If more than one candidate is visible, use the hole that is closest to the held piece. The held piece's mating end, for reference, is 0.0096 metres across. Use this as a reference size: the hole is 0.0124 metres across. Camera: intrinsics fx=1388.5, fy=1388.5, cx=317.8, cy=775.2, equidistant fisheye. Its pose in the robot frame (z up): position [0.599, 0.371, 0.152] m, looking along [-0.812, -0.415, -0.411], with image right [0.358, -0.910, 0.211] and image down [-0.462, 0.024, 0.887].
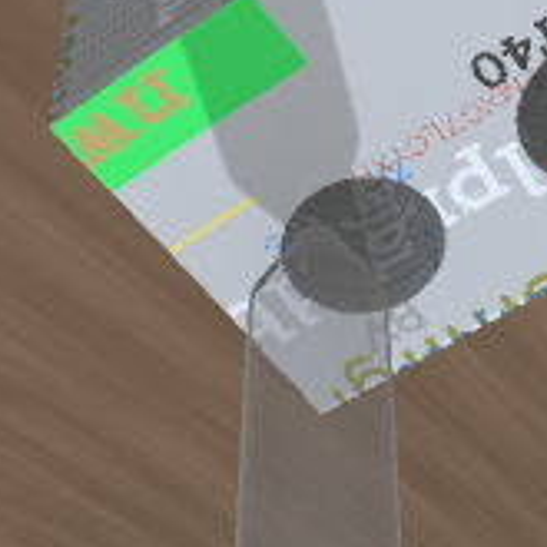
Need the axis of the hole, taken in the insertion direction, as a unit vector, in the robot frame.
[-0.13, -0.17, -0.98]
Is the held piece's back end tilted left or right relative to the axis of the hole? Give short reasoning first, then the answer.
Tip at (318, 236)
20 mm back along its center line: (318, 421)
If it were straight, that would be at (348, 405)
The difference has a component of 32.7 px left
At about 15.94 px/mm, that's 32.7 / 15.94 = 2.1 mm
Its back end leans asin(2.1 / 20) = 6° that way, so its tip points right
Answer: Left
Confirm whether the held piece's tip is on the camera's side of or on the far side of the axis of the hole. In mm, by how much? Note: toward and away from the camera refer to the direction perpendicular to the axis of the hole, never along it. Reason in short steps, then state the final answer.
Tip at (318, 236), hole at (363, 247)
Gap along the axis ≈ 0.3 mm
Pushed straight in, it lands at (317, 234)
Its miss has a component of 21.0 px towards the camera
Scale that way ≈ 11.14 px/mm
Offset = 21.0 / 11.14 = 1.9 mm
Answer: Camera's side, 1.9 mm
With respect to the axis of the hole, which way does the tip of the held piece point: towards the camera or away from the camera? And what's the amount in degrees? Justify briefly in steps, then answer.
If it were straight, the held piece would be seen about 33° from end-on
It's seen about 36° from end-on
Its back end leans 36 - 33 = 3° away from the camera, so its tip points towards the camera
Answer: Towards, 3 degrees
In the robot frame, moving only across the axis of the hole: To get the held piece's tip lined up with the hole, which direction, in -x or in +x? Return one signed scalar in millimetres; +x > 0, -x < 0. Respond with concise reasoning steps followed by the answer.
Move right ≈ 3.1 mm, along [0.50, -0.86, 0.09]
Move away from the camera ≈ 1.9 mm, along [-0.85, -0.48, 0.20]
x: 3.1 × 0.5 + 1.9 × -0.85 = -0.1 mm
Answer: -0.1
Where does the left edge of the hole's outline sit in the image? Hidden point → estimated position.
(282, 263)
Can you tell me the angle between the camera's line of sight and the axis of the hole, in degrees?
34 degrees
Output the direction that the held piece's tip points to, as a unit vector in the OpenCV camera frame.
[0.00, -0.85, 0.53]
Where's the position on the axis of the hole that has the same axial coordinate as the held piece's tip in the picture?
(364, 249)
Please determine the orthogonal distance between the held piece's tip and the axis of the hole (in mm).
3.6 mm
